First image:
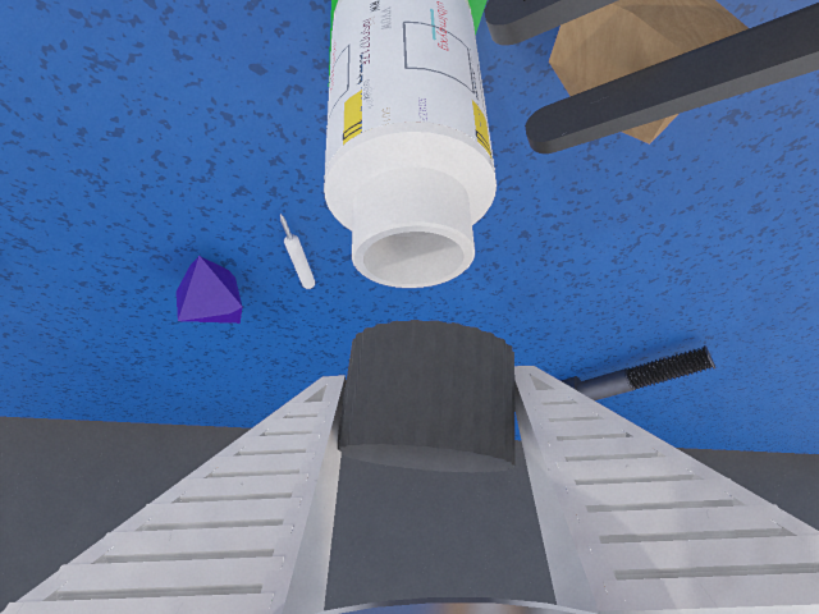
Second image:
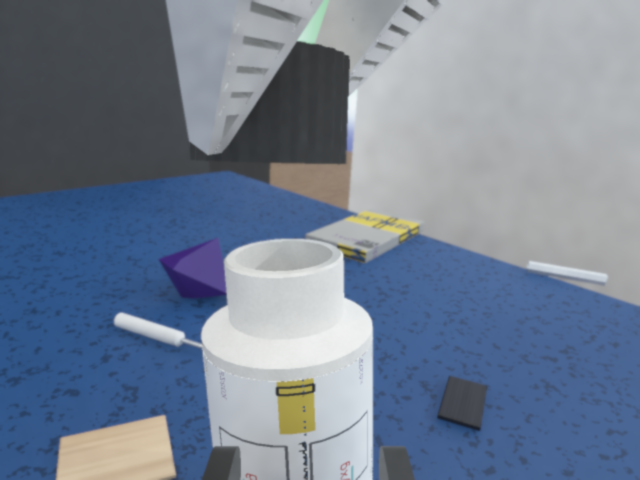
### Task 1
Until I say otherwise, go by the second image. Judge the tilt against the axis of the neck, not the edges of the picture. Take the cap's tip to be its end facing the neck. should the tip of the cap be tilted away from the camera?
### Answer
yes
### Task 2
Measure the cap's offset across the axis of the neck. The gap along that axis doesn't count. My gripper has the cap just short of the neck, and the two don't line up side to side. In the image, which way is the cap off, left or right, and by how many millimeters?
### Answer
Left, 2.4 mm
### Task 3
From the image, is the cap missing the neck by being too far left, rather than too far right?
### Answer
Yes
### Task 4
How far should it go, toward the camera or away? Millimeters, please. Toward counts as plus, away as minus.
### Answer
-2.4 mm
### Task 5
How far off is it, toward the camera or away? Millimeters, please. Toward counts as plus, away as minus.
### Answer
+2.4 mm
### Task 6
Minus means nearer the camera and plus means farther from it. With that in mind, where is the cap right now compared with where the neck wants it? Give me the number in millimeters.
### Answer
-2.4 mm
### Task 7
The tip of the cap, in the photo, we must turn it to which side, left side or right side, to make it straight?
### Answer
right
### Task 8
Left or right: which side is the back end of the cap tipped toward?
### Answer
Right
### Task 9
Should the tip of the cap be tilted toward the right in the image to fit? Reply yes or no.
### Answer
yes
